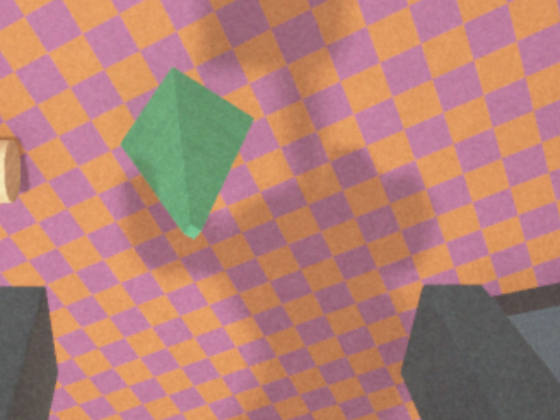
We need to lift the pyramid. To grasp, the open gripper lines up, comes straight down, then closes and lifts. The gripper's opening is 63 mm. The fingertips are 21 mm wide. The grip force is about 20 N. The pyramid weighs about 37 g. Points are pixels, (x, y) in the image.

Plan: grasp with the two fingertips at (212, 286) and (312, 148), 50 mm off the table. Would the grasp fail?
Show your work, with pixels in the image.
Way in: clear.
Between the pads: nothing. They close 7 mm to the side of it.
Answer: Yes.
